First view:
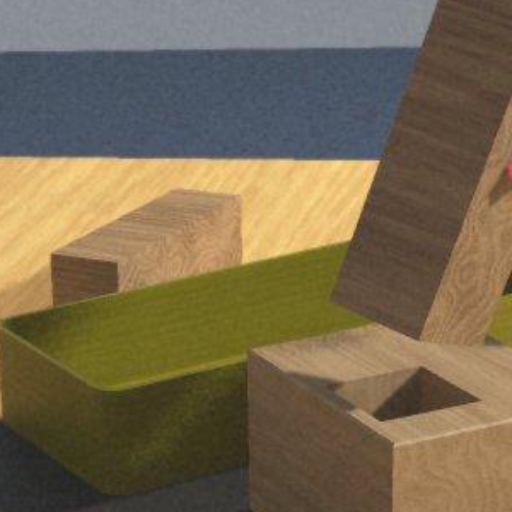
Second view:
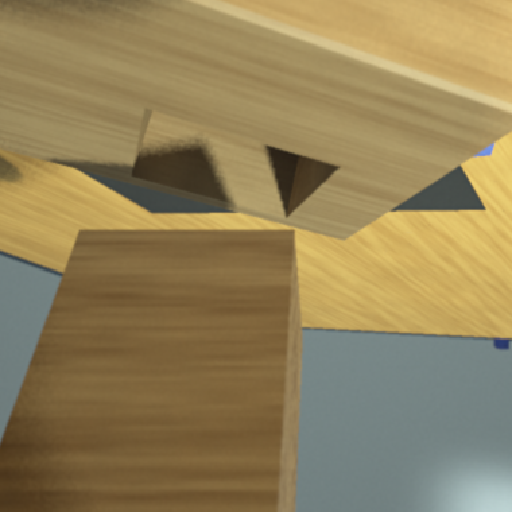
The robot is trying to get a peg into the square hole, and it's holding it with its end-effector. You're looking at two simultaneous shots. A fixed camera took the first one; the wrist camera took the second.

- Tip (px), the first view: (404, 324)
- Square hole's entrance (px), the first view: (401, 393)
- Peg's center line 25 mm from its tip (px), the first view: (431, 252)
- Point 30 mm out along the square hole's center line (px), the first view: (402, 308)
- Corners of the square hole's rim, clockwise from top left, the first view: (324, 385), (421, 366), (482, 400), (380, 422)
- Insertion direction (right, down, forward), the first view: [0.09, 0.92, 0.38]
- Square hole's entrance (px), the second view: (226, 172)
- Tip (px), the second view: (203, 290)
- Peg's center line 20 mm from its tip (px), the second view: (184, 391)
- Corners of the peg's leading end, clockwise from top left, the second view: (79, 229), (294, 229), (302, 339), (128, 339)
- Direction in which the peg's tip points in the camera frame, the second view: [0.00, -0.69, 0.72]
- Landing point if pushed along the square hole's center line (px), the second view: (232, 173)
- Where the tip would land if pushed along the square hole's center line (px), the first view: (403, 394)
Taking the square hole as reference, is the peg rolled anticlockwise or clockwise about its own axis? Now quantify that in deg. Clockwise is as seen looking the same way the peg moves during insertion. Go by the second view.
22 degrees anticlockwise
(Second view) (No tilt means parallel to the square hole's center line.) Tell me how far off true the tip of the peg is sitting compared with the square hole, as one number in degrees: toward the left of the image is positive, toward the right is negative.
3°
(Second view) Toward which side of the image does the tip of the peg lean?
Left
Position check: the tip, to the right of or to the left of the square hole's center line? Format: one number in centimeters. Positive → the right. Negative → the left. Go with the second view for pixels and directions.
0.12
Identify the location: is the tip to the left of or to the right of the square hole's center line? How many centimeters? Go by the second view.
0.12 cm right
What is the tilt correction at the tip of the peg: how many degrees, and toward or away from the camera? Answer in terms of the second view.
22° toward the camera
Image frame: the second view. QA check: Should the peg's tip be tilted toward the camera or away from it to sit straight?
The tip should be tilted 22° toward the camera.
